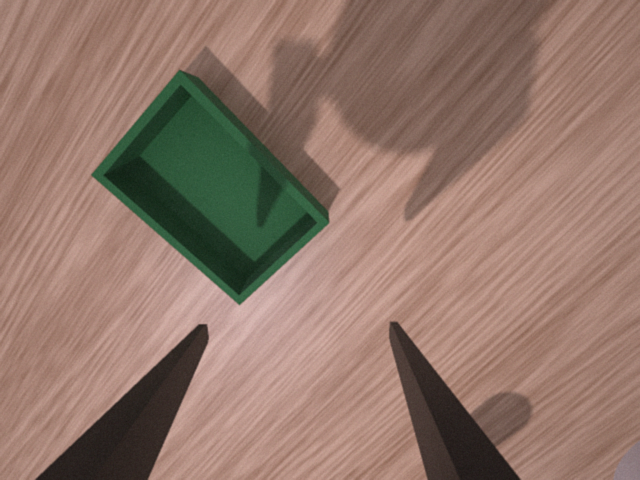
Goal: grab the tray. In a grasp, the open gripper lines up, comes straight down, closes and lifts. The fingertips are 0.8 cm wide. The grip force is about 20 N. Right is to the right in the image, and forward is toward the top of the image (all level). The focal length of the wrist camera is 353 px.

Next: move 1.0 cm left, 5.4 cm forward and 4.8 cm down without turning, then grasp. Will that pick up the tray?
Yes

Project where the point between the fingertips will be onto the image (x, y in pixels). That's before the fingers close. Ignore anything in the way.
(281, 176)

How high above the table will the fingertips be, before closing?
1.5 cm

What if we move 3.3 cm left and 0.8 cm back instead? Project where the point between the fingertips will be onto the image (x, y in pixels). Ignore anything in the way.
(216, 346)

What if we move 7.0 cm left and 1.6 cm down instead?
(142, 310)

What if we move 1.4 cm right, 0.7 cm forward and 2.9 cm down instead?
(330, 282)

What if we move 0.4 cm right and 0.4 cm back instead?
(308, 338)

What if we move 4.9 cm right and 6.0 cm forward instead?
(436, 179)

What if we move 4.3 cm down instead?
(304, 284)
